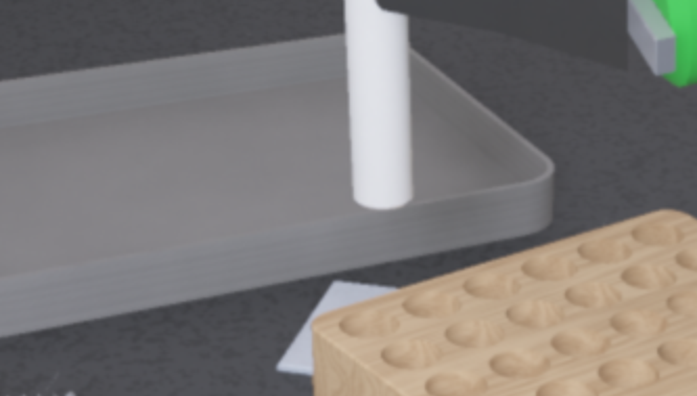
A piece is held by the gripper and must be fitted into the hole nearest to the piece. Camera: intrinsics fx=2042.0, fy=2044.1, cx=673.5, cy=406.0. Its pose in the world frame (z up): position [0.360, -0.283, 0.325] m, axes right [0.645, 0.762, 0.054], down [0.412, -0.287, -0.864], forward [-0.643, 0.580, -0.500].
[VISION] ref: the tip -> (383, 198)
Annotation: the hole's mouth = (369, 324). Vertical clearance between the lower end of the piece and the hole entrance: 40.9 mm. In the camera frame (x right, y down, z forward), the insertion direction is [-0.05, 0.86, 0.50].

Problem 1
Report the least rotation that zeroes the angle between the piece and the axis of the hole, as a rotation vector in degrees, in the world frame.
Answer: [0, 1, 0]

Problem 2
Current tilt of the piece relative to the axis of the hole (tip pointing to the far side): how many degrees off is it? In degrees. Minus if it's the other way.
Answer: -1

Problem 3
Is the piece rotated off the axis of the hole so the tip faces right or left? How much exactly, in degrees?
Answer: 1 degree right

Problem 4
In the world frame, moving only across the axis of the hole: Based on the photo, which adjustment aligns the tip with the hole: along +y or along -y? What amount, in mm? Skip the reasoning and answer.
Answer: 4.0 mm -y

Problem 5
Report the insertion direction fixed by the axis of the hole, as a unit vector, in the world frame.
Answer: [0.00, 0.00, -1.00]

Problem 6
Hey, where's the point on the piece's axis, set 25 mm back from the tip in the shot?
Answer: (380, 116)

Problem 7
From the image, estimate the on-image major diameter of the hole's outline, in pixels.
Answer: 61

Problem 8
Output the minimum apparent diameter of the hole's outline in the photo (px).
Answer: 28

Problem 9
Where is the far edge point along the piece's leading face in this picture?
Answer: (383, 188)

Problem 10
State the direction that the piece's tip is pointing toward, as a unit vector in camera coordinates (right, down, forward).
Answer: [-0.04, 0.87, 0.49]

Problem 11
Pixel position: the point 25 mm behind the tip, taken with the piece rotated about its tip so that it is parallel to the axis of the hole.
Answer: (382, 117)

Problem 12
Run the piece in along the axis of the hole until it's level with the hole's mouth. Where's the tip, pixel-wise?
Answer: (385, 324)

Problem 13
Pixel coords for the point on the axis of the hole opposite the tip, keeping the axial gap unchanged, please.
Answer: (366, 198)
